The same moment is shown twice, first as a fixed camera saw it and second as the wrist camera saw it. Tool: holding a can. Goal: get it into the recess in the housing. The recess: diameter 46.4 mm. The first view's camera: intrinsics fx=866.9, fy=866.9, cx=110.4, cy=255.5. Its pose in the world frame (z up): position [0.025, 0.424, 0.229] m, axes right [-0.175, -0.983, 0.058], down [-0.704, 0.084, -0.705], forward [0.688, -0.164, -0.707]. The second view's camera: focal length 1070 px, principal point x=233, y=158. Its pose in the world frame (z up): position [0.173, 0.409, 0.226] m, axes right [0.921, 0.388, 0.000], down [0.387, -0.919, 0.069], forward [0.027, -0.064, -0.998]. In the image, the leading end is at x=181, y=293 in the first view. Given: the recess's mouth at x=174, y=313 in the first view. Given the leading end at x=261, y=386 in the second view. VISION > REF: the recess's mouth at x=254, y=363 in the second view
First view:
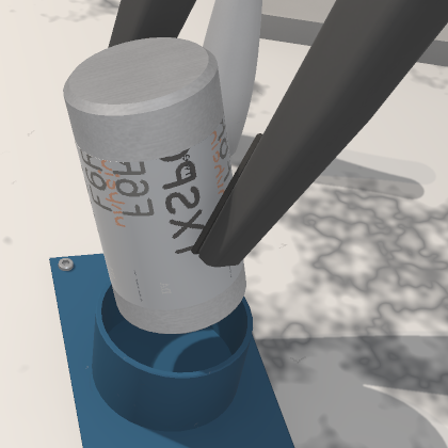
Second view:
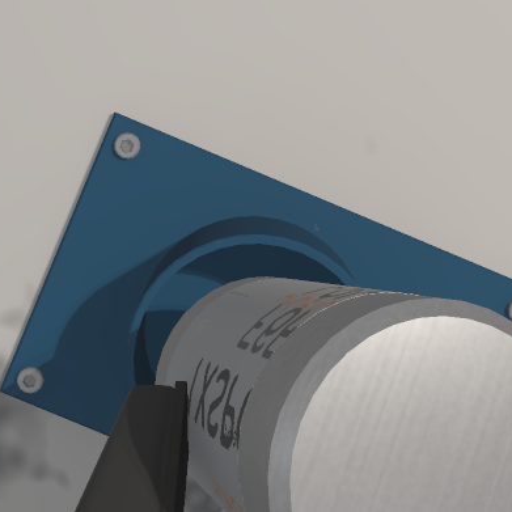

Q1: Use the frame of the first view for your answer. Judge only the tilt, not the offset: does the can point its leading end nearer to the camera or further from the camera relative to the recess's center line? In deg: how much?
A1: nearer, 5°
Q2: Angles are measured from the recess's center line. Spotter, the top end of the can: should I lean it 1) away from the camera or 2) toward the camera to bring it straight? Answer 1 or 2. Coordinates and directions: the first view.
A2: 2
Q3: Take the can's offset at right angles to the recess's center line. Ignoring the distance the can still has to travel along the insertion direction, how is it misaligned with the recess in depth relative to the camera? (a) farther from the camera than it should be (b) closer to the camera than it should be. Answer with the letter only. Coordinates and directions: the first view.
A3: a
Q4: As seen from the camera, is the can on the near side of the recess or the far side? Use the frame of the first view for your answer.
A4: far
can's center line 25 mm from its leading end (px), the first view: x=168, y=229
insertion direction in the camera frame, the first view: [-0.06, 0.71, 0.71]
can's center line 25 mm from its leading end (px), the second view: x=302, y=407
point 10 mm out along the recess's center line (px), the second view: x=255, y=377
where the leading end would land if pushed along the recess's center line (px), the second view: x=260, y=376
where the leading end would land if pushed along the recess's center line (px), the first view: x=178, y=308
